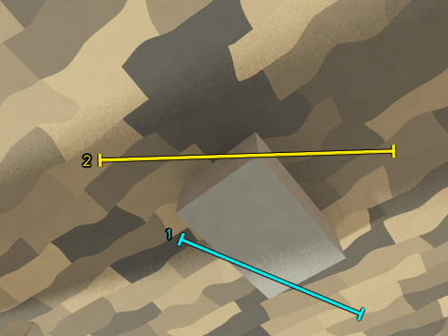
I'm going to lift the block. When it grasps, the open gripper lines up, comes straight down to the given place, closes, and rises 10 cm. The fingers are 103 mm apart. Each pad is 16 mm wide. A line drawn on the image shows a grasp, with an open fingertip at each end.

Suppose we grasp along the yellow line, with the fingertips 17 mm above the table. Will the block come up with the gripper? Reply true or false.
false
